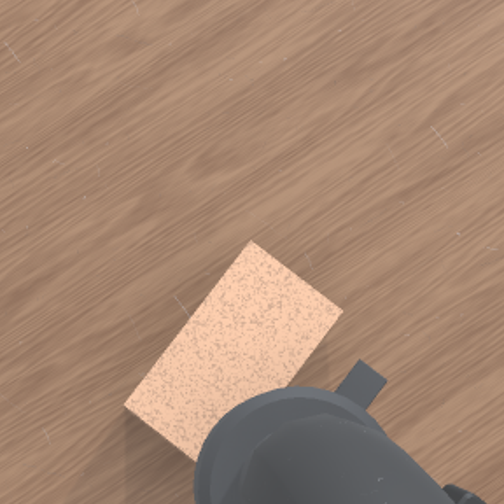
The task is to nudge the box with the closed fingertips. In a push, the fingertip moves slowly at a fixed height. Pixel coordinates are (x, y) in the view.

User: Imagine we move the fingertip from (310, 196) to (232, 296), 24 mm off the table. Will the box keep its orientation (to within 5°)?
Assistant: No.
